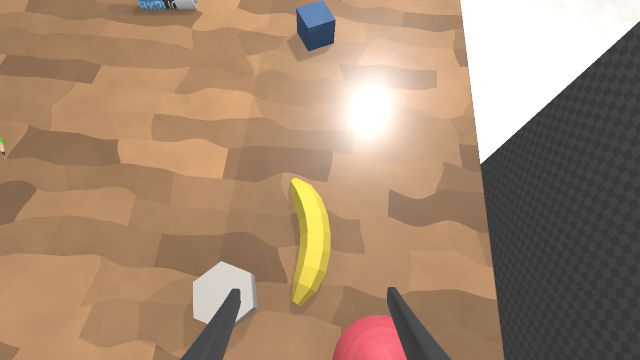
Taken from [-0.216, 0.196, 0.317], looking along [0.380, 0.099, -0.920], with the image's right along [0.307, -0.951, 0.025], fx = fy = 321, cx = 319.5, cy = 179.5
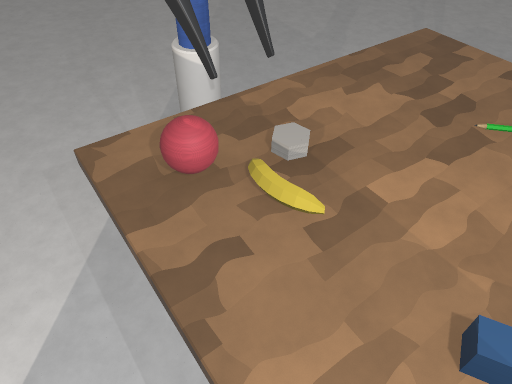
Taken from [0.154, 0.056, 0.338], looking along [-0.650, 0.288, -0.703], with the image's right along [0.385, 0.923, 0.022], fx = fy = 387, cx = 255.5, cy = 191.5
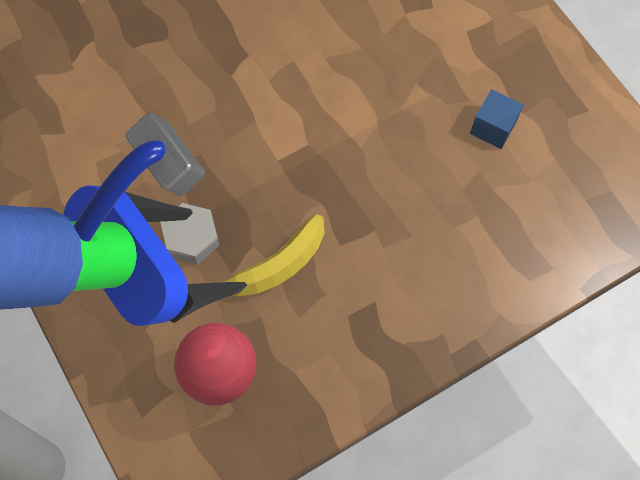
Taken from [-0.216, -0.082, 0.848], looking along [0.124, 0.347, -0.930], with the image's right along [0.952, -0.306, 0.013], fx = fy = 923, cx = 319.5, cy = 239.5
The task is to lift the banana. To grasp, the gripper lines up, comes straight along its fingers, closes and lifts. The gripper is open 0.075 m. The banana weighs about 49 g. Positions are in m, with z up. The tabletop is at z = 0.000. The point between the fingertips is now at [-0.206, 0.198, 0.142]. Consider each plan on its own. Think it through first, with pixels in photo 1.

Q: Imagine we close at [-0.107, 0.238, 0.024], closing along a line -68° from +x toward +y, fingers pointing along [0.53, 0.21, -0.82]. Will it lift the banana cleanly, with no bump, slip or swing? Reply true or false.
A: Open fingertips: [267, 188] and [343, 184]
Their height above the table: 0.024 m
Way in: clear.
The fingers overlap it by 0.001 m from their tips.
They meet a corner or a slope.
That's too steep for friction to hold.
Answer: false

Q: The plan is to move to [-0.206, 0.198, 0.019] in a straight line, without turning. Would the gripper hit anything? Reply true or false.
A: Path of the gripper's tip: [314, 295] to [313, 304]
Height above the table: 0.142 m to 0.019 m
After 0.099 m, a finger hits the ball at [370, 327].
Answer: true
